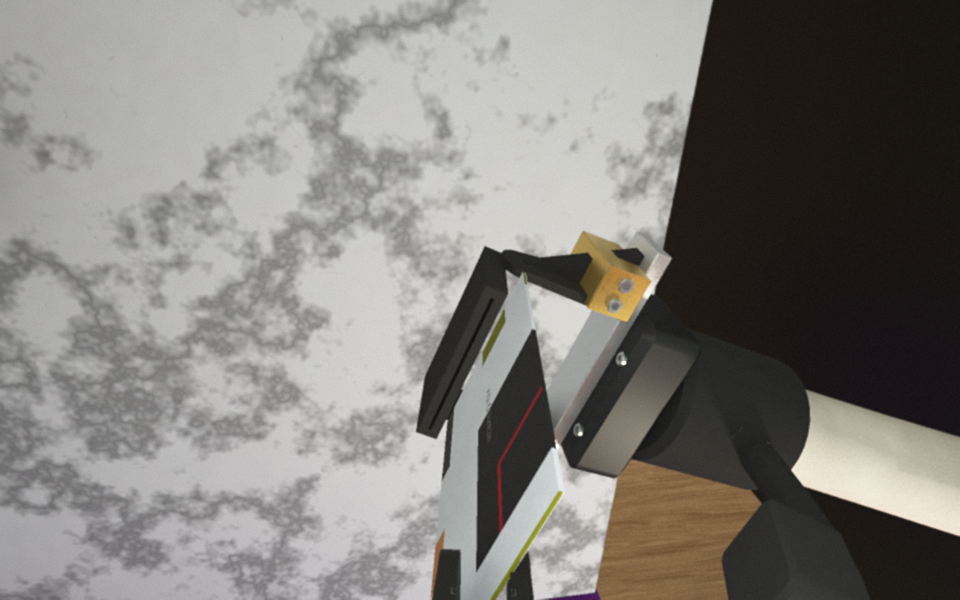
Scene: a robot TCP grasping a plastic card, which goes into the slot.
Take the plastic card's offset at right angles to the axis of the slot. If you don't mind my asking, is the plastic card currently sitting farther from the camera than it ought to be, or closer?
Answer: closer
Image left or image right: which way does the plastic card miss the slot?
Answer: Image right
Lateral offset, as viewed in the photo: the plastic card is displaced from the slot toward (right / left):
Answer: Right
